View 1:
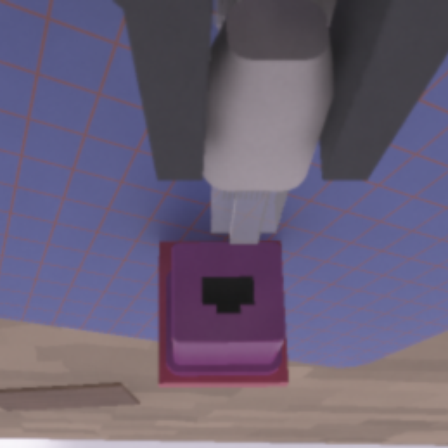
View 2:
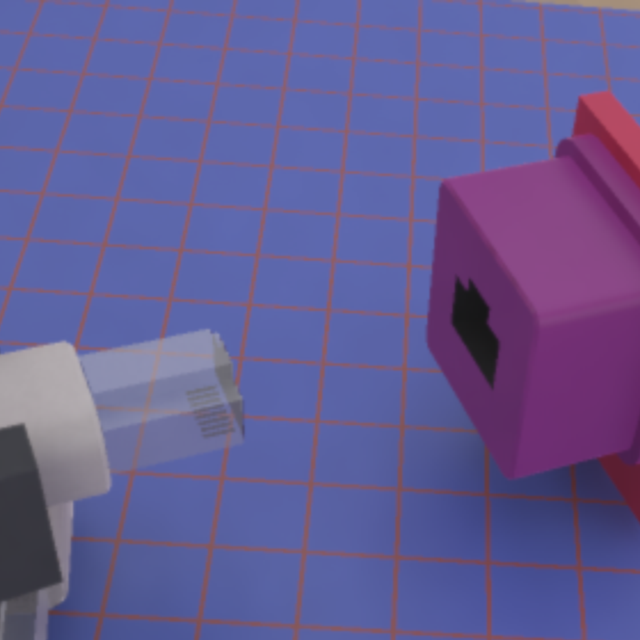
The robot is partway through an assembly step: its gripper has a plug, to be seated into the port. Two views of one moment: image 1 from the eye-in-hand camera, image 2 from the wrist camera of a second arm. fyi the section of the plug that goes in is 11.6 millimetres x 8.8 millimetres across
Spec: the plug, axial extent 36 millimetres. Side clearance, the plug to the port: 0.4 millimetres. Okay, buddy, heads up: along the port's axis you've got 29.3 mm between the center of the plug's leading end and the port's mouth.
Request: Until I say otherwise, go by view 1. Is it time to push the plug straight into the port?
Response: Yes. It's lined up and straight, so guide it straight in.
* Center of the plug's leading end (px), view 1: [242, 216]
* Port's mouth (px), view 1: [228, 290]
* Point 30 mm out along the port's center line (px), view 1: [241, 214]
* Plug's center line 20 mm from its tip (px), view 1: [258, 134]
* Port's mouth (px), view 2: [474, 332]
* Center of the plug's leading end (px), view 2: [228, 385]
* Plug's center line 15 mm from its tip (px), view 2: [91, 415]
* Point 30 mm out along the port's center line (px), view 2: [222, 388]
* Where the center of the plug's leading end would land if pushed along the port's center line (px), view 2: [473, 330]
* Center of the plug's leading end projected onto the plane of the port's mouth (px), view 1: [229, 290]
